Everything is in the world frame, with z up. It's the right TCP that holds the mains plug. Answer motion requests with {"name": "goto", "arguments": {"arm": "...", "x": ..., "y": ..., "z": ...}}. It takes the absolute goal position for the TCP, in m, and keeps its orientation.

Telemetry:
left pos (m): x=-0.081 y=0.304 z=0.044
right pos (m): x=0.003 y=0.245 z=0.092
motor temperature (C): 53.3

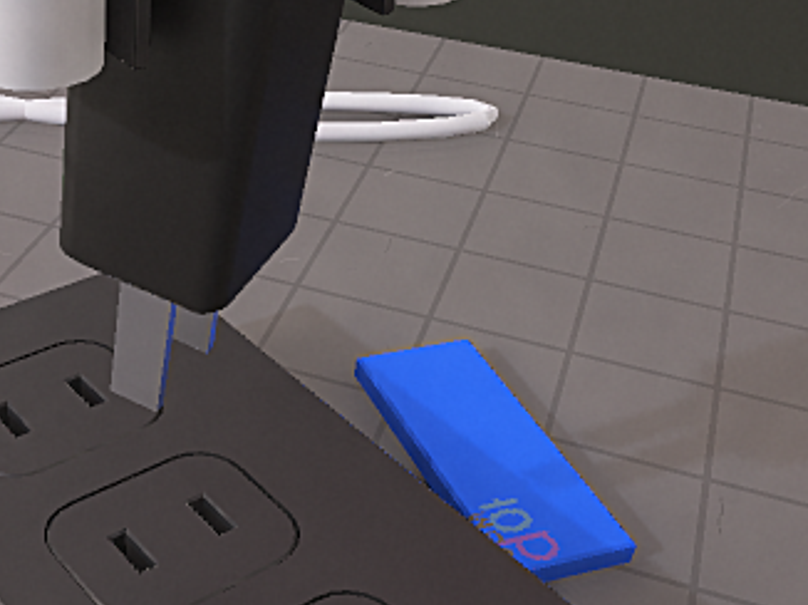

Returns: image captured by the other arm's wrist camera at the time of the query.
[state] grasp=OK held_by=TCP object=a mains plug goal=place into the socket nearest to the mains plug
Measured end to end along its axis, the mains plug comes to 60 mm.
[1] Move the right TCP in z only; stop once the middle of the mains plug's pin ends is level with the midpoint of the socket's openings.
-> {"name": "goto", "arguments": {"arm": "right", "x": 0.003, "y": 0.245, "z": 0.067}}
